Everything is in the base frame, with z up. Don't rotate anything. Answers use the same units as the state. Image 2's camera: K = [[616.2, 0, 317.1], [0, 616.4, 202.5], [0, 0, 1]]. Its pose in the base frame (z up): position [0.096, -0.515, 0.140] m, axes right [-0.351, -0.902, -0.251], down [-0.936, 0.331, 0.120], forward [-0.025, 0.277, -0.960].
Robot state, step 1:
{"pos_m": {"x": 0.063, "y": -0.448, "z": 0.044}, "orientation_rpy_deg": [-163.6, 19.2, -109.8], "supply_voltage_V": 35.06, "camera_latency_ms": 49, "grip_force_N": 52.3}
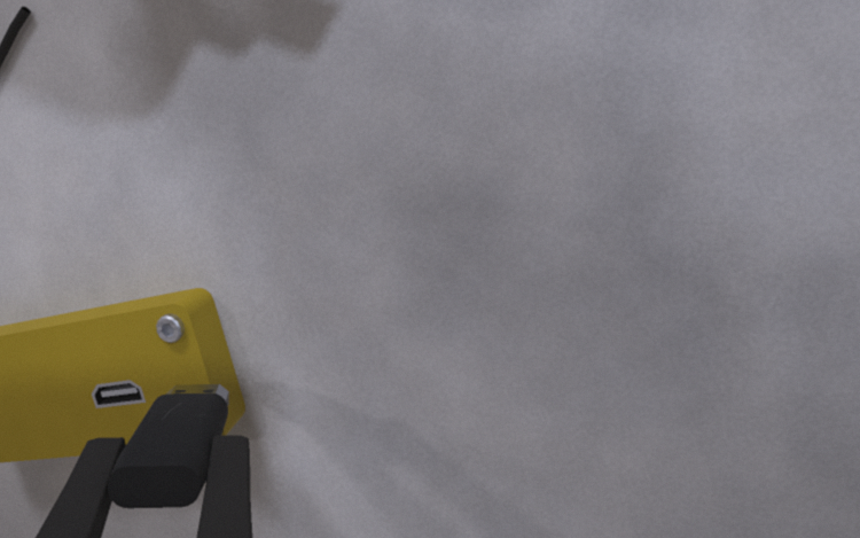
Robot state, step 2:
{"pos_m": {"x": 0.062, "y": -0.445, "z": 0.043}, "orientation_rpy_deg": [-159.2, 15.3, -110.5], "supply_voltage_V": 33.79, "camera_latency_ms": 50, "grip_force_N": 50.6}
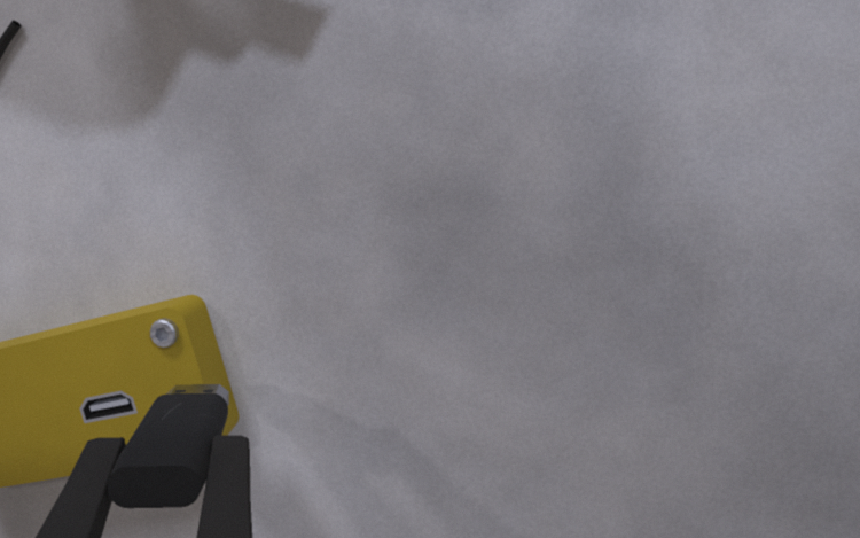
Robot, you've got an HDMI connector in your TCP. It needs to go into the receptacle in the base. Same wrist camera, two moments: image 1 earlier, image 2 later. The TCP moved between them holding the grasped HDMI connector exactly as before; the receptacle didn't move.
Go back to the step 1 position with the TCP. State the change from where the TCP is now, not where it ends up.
{"x": 0.001, "y": -0.003, "z": 0.001}
